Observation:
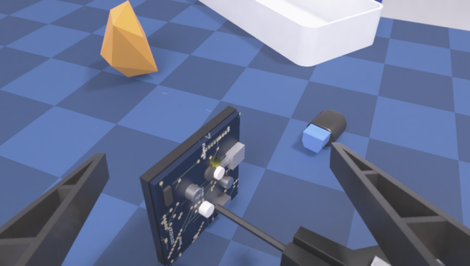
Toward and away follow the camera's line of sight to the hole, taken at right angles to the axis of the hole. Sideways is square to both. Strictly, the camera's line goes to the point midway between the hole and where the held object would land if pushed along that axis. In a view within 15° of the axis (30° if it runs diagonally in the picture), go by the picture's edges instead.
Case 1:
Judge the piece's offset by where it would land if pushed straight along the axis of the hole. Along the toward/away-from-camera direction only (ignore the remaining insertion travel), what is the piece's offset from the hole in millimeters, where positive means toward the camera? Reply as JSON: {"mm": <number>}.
{"mm": 2}

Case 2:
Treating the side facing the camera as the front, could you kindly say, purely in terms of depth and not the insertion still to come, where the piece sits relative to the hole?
In front of it

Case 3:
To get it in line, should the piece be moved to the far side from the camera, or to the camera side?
To the far side from the camera, 2 mm.
